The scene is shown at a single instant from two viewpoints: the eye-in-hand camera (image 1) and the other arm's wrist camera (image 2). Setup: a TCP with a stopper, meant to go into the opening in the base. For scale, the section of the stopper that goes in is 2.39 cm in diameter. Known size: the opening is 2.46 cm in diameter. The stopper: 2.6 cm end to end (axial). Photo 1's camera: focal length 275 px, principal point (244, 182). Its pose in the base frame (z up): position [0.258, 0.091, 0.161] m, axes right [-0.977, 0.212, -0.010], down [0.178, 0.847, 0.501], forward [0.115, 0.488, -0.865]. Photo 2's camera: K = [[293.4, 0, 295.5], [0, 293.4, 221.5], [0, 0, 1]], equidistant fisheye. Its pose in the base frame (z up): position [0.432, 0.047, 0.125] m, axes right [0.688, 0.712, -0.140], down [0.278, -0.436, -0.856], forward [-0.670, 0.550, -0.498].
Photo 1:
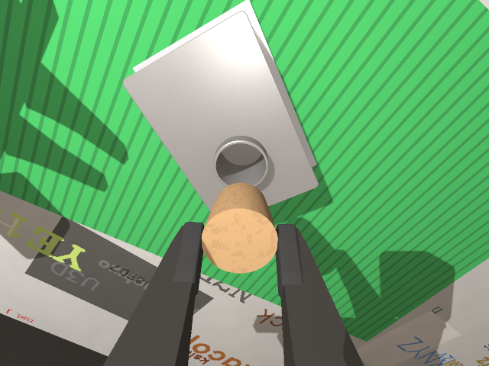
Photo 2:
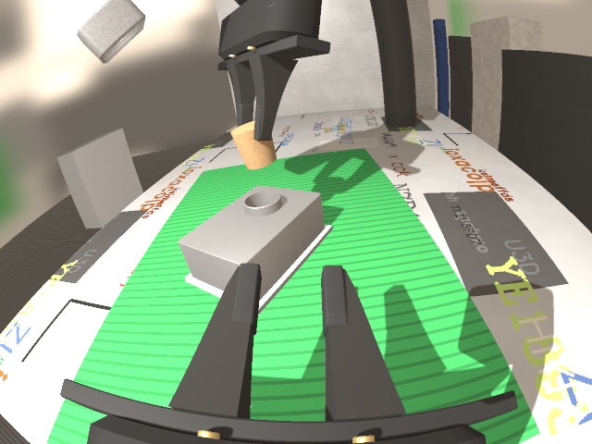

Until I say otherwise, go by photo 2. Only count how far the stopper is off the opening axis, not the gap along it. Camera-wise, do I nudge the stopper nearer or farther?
nearer
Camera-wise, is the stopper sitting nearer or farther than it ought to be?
farther
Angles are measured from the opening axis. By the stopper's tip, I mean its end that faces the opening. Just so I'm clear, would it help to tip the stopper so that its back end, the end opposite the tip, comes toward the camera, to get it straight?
No
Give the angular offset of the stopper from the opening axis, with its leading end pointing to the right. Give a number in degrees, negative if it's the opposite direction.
8
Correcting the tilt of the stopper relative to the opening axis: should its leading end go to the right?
no
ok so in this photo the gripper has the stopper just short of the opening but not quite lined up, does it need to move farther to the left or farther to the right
farther to the left
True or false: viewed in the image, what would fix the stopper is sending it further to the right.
False
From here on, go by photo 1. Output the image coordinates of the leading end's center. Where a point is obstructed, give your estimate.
(240, 206)
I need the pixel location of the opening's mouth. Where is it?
(240, 166)
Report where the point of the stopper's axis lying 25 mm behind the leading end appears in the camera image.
(239, 240)
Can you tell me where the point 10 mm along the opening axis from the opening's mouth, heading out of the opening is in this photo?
(240, 176)
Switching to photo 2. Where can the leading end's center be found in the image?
(261, 162)
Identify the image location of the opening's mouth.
(261, 198)
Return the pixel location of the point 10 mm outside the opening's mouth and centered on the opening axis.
(258, 185)
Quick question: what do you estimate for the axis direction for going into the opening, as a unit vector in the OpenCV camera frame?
[0.14, 0.86, 0.50]
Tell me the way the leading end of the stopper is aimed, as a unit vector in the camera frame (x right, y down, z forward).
[0.26, 0.80, 0.54]
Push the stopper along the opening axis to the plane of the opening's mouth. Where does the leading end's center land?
(268, 195)
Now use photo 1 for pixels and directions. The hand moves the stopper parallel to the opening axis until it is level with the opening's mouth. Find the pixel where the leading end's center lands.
(242, 176)
